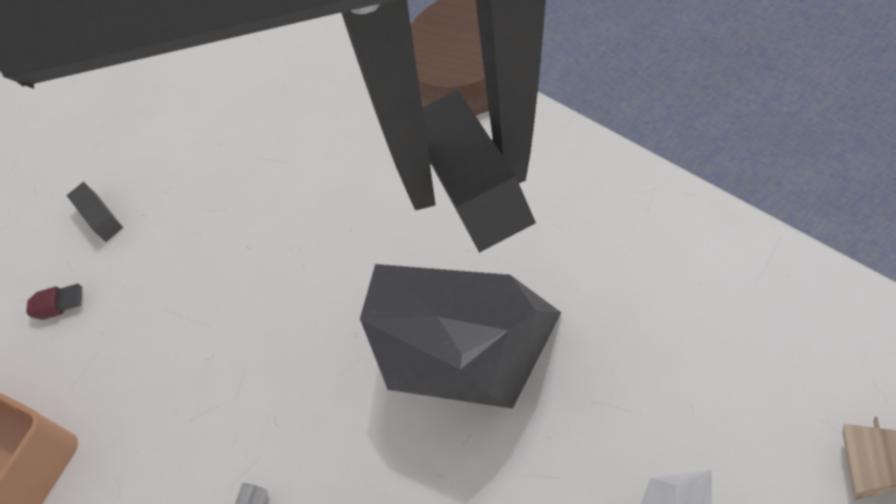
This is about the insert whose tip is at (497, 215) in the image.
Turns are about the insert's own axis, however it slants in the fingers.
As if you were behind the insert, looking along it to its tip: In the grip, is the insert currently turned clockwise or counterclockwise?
clockwise
